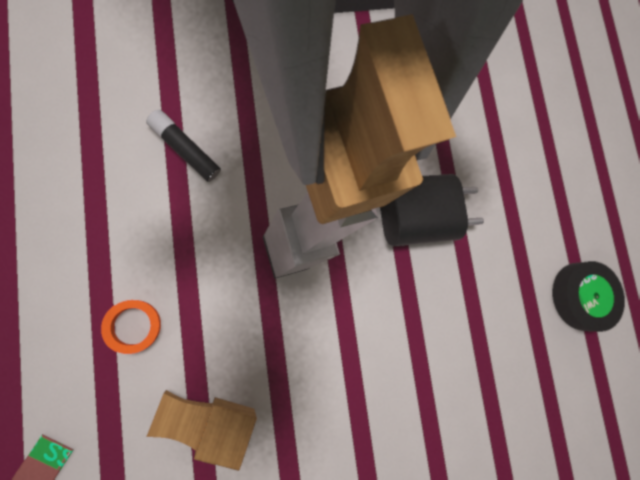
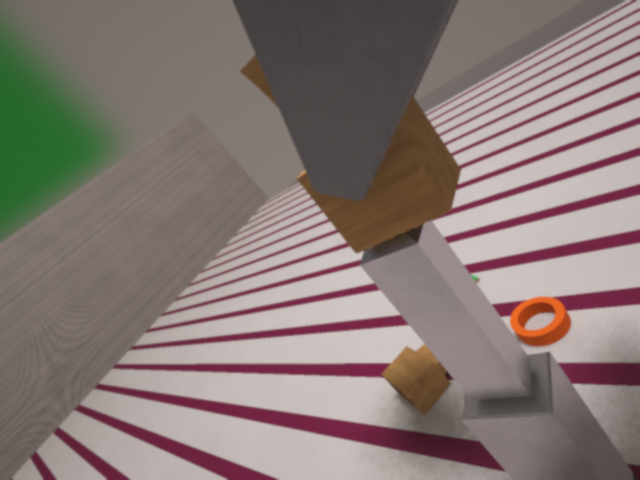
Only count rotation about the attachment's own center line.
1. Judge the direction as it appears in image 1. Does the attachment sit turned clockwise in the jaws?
no

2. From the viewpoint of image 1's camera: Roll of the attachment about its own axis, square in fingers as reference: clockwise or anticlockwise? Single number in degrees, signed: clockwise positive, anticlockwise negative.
-2

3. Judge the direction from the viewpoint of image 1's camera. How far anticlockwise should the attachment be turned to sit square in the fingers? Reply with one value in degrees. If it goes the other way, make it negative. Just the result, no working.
-2
